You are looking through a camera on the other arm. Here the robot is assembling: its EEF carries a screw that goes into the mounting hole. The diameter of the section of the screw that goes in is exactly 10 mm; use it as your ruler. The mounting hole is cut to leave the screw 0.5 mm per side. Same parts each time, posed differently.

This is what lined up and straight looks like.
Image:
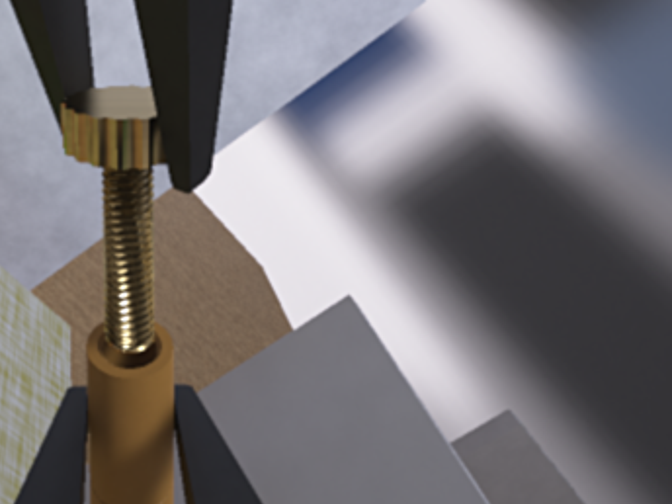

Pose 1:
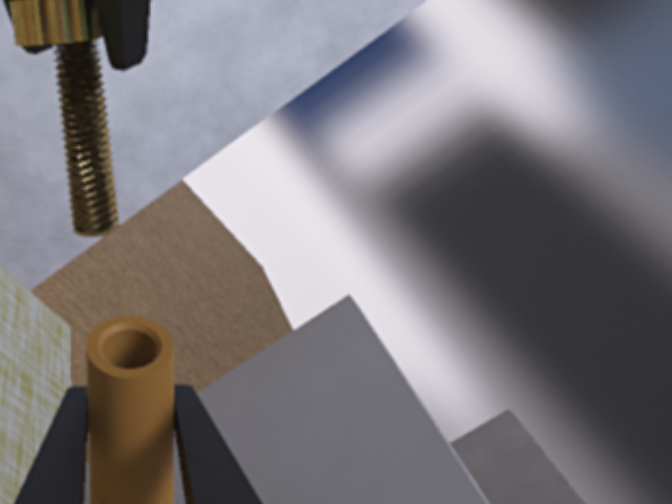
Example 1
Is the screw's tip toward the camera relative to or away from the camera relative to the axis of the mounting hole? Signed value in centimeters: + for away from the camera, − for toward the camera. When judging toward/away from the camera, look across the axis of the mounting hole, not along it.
0.73
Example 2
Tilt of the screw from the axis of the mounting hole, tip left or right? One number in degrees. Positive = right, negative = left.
5
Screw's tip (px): [96, 227]
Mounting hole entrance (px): [129, 344]

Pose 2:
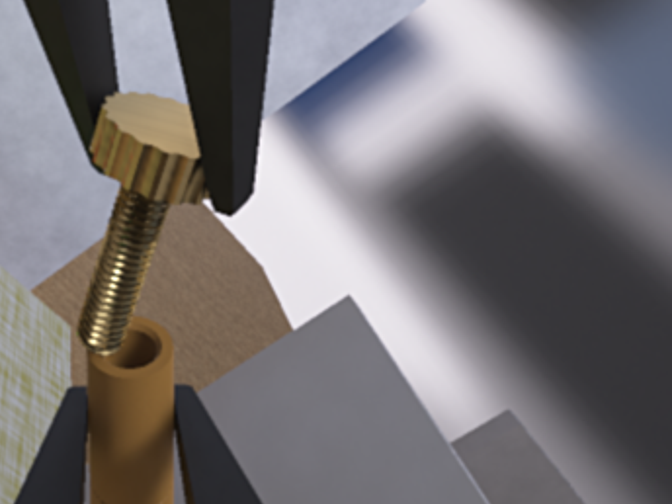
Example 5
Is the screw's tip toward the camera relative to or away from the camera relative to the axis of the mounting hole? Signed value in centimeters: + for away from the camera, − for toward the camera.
0.07
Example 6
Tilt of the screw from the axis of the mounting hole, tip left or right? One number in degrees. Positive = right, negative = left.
-16
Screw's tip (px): [99, 335]
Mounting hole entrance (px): [129, 344]

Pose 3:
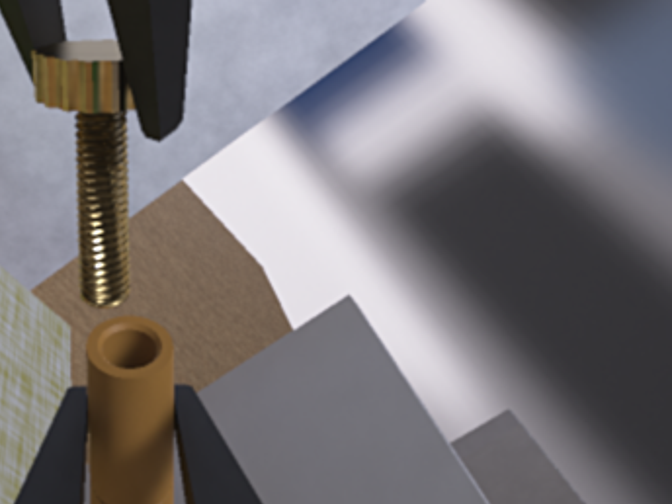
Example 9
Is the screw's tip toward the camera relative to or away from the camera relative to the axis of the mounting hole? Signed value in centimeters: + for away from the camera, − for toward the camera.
-0.08
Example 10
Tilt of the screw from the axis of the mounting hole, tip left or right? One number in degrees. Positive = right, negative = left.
0
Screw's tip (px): [104, 293]
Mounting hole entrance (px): [129, 344]

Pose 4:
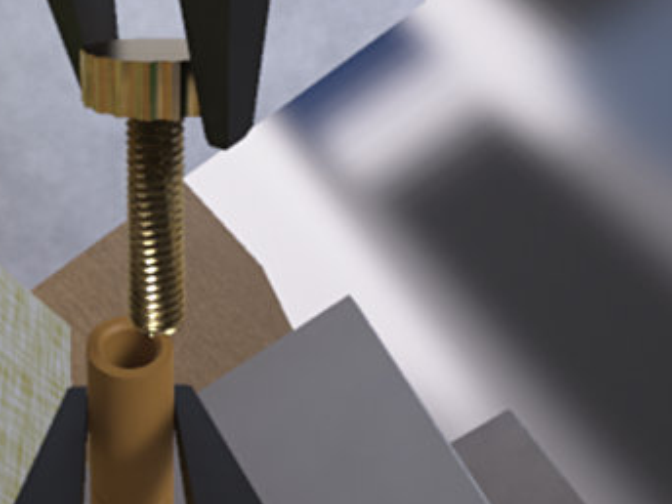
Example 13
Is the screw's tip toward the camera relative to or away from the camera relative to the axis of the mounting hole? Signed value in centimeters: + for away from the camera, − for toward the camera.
-1.01
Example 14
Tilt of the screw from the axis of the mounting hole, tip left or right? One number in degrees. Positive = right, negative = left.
0
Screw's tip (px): [156, 318]
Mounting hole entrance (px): [129, 344]

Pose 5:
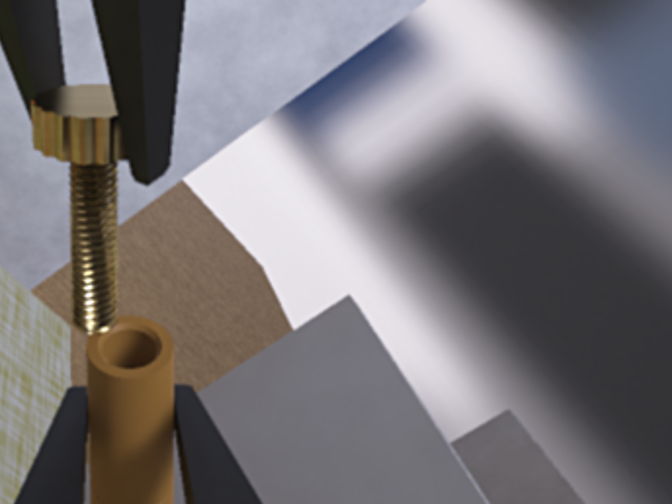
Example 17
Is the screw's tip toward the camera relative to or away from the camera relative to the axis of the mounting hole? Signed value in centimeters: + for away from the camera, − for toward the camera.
0.69
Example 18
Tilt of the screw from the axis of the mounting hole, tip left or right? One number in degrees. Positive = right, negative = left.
-1
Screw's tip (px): [94, 318]
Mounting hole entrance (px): [129, 344]

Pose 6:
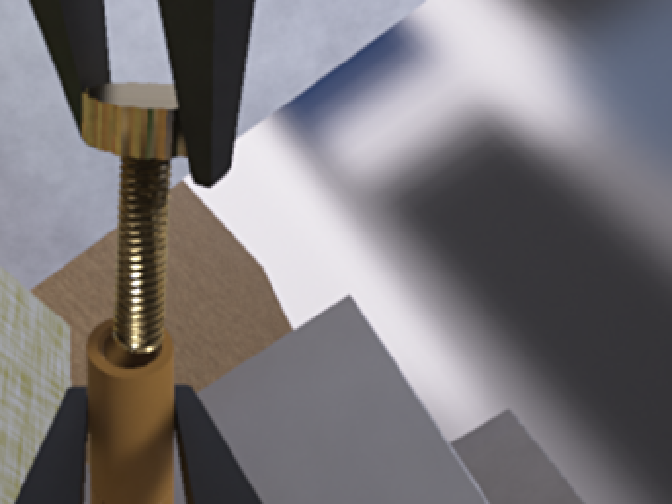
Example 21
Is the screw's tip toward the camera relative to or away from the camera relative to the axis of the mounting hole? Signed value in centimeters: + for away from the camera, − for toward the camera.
-0.15
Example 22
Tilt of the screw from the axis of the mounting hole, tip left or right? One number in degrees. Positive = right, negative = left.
-3
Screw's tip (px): [138, 336]
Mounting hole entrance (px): [129, 344]
